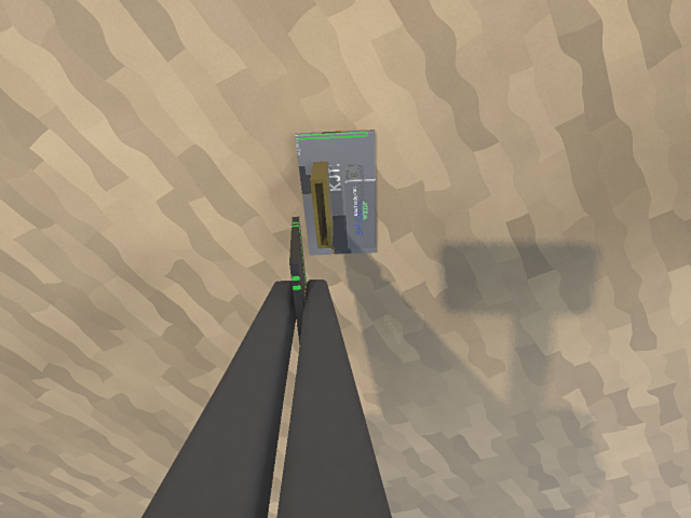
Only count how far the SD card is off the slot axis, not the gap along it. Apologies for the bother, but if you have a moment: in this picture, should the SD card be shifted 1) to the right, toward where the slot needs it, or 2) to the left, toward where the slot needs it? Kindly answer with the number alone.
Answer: 1
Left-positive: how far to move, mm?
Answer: -5.4 mm
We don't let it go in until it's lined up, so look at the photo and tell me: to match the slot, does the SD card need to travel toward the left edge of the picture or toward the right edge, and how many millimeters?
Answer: Toward the right edge, 5.4 mm
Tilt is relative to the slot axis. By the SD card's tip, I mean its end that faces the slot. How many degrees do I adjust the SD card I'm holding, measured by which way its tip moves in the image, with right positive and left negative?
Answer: 3°
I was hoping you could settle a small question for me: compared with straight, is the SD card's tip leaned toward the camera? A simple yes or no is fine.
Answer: No
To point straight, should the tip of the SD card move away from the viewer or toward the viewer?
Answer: toward
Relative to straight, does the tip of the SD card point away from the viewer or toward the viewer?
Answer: away
